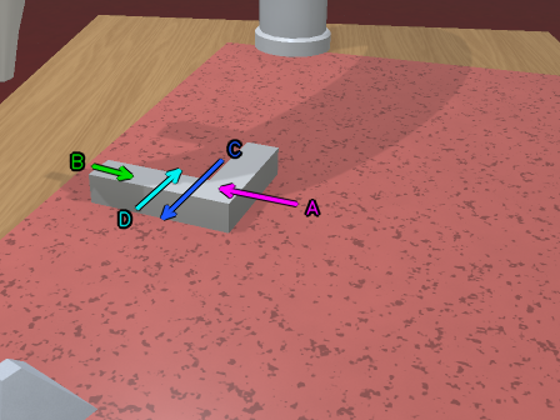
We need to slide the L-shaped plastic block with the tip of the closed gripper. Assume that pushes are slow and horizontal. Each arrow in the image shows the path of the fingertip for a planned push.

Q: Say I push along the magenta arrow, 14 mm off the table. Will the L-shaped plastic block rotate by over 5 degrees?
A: No.
